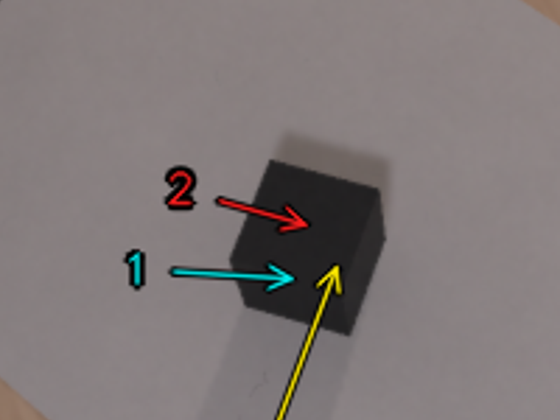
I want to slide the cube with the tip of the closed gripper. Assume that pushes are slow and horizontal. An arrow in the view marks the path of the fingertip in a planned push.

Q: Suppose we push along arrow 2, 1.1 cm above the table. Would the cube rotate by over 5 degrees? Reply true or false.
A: true
